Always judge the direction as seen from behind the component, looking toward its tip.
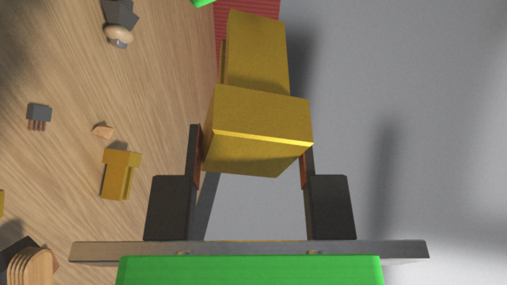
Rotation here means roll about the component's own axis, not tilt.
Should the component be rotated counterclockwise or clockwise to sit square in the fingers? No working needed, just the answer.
counterclockwise
